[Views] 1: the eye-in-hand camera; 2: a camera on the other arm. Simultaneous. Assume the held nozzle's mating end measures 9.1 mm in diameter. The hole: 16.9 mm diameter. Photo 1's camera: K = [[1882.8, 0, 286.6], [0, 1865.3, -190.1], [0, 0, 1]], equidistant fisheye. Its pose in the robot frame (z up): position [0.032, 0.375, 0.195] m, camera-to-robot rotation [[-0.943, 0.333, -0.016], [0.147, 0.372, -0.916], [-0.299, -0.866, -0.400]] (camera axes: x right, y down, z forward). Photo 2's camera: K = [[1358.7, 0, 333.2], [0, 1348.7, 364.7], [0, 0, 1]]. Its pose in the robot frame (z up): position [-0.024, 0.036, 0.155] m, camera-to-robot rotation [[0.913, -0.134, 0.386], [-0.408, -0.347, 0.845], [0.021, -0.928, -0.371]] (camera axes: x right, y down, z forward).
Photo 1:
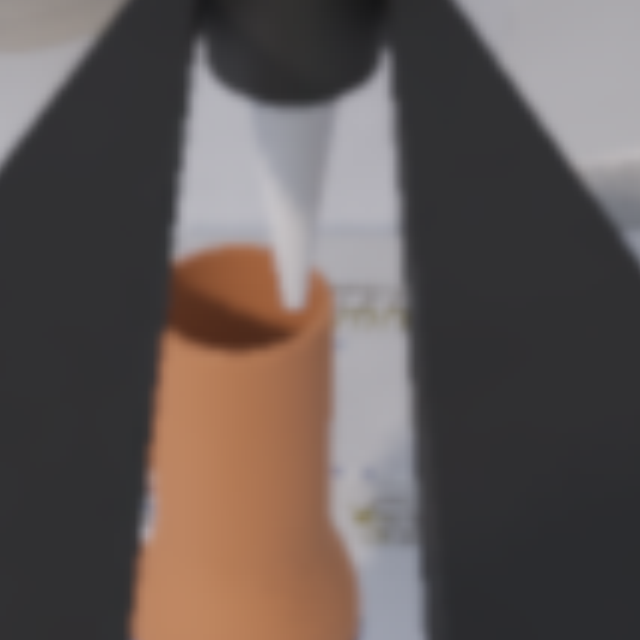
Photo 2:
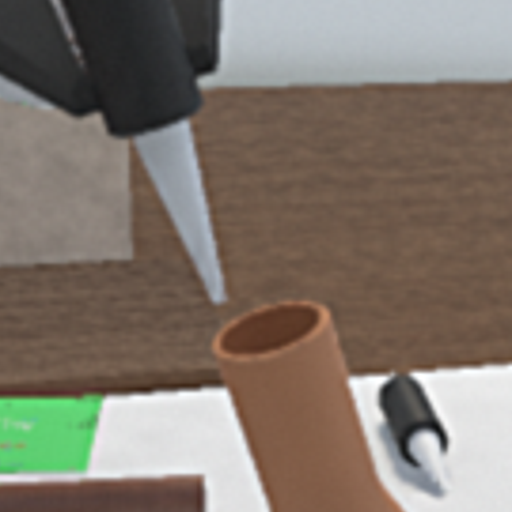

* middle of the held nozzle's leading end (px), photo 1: (294, 302)
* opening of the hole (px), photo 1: (239, 298)
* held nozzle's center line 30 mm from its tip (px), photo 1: (293, 60)
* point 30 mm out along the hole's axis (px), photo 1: (234, 46)
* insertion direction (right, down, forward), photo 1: [0.00, 0.91, 0.40]
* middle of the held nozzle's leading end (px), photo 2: (220, 301)
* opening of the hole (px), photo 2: (269, 329)
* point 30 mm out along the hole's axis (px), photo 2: (212, 154)
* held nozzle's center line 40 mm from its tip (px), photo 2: (136, 60)
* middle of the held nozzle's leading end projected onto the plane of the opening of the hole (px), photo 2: (228, 326)
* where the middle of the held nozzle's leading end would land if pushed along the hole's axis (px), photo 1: (294, 339)
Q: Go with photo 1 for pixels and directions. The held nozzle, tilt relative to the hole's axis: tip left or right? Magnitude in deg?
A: right, 0.4°
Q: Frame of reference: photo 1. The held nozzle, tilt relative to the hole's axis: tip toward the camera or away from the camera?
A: away
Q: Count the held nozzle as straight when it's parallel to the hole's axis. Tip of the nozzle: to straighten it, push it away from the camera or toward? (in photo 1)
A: Toward
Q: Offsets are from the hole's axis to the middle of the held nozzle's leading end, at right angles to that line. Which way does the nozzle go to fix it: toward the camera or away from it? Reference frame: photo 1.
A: Away from the camera, 7 mm.
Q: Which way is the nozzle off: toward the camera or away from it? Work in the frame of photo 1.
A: Toward the camera, 7 mm.
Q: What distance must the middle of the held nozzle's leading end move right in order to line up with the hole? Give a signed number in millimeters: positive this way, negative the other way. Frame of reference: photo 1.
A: -5
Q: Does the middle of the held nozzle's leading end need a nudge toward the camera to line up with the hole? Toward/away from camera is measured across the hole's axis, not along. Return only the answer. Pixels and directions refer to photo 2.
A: yes
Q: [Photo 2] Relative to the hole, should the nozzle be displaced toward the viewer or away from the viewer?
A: Toward the viewer
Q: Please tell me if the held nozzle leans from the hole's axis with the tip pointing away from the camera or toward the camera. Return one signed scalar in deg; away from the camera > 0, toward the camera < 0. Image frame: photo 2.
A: -6.4
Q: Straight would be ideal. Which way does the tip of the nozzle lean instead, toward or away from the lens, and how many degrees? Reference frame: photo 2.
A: Toward the lens, 6.4°
